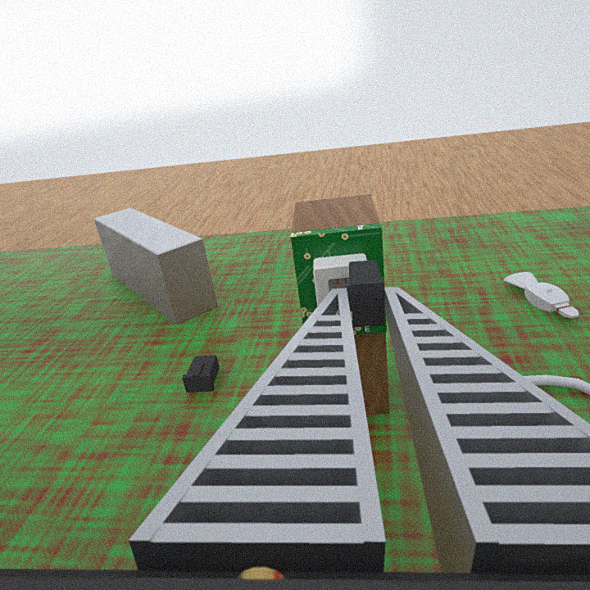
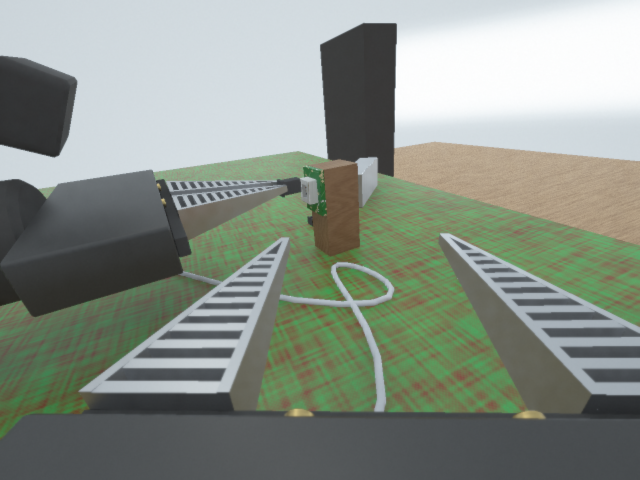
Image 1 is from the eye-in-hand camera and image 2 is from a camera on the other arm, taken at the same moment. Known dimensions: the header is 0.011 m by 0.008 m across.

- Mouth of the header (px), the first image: (342, 294)
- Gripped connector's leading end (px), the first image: (362, 277)
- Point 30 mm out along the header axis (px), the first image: (348, 352)
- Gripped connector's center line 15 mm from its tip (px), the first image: (368, 303)
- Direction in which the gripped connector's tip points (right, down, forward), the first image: [0.04, -0.46, 0.89]
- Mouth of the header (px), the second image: (304, 191)
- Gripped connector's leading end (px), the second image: (299, 184)
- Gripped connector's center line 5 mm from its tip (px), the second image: (293, 185)
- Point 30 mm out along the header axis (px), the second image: (269, 199)
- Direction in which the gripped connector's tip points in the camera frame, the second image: [0.87, -0.27, 0.42]
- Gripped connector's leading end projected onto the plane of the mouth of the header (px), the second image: (306, 182)
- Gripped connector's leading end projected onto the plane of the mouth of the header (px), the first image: (361, 267)
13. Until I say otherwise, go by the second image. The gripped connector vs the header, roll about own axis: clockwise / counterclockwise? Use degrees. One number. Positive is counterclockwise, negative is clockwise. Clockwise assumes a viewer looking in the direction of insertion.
-2.4
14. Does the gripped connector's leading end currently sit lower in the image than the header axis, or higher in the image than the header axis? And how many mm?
Higher, 6.2 mm
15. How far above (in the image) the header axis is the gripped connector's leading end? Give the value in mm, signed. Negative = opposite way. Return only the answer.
+6.2
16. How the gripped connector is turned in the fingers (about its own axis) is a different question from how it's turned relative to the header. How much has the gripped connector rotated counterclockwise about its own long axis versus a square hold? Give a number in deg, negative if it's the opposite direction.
+2.1
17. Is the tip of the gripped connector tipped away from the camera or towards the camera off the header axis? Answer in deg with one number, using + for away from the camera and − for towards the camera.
+0.3
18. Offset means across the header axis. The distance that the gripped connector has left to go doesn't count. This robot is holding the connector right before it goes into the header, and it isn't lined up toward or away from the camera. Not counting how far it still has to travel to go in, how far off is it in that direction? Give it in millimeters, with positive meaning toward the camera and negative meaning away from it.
+7.9 mm
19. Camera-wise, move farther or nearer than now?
Farther
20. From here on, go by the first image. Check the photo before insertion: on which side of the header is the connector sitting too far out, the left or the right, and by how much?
The right, 6.3 mm
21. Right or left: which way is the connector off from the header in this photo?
It's off to the right.
